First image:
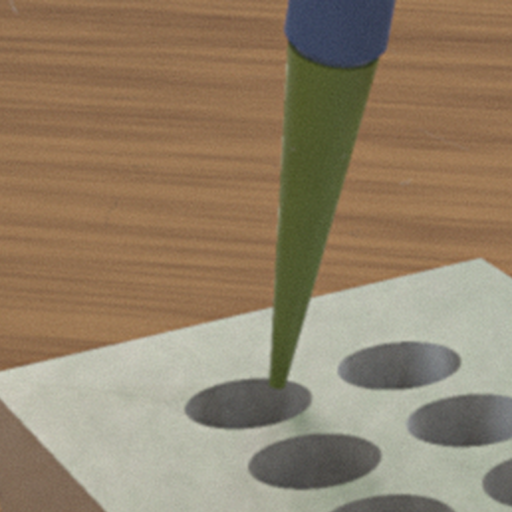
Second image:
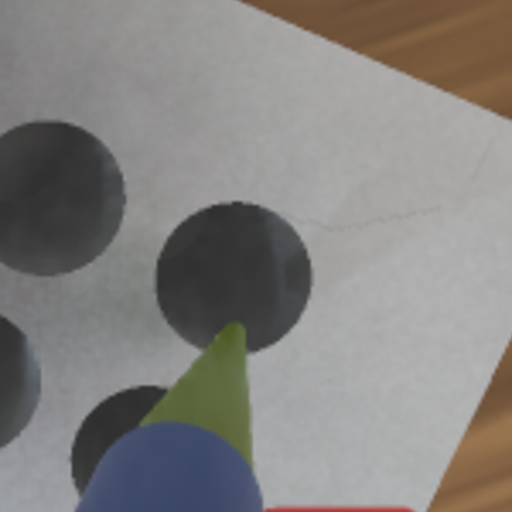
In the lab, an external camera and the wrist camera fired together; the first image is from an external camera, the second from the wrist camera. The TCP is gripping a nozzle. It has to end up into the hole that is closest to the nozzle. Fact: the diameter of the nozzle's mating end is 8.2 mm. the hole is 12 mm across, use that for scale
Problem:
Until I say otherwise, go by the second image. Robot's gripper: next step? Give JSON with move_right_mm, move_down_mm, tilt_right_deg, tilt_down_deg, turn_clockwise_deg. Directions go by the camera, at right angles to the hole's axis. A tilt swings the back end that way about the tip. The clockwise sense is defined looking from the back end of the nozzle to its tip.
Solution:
{"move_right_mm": -0.1, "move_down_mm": -4.0, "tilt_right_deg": 18, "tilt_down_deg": -1, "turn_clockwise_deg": 0}
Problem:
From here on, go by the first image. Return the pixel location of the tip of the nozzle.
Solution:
(277, 384)
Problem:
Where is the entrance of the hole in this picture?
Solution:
(248, 403)
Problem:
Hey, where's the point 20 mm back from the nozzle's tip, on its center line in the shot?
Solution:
(307, 204)
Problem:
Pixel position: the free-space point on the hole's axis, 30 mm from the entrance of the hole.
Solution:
(213, 95)
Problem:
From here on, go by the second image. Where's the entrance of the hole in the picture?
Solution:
(233, 279)
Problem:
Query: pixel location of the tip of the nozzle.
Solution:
(234, 332)
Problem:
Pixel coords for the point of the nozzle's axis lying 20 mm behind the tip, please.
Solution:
(208, 409)
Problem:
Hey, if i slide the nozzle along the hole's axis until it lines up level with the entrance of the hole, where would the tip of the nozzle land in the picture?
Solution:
(233, 331)
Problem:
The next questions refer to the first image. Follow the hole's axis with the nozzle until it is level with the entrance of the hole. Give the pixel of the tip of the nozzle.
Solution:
(277, 388)
